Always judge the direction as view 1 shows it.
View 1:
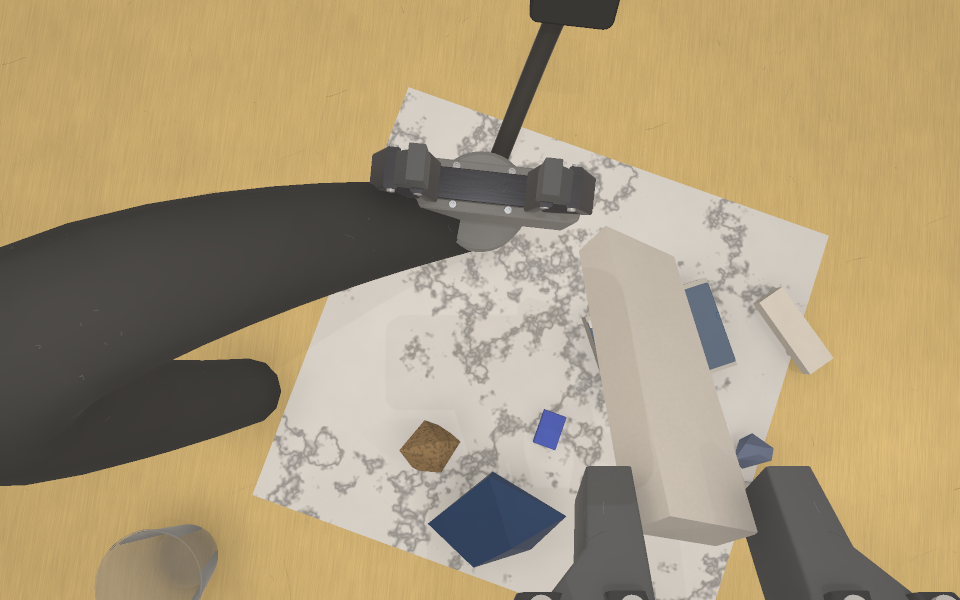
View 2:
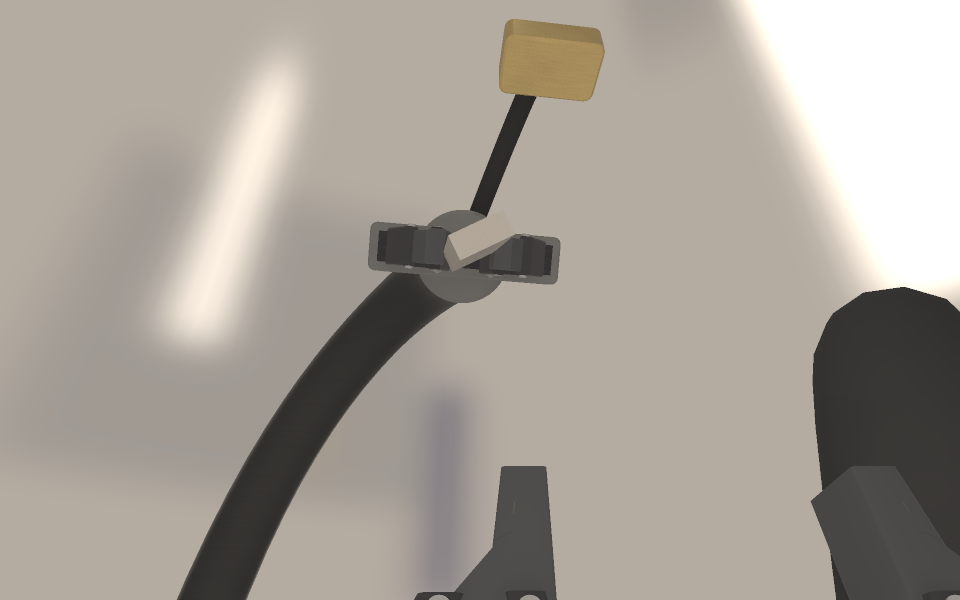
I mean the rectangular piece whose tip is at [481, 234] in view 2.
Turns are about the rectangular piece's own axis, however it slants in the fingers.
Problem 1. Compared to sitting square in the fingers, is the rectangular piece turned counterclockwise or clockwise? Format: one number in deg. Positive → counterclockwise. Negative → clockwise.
-30
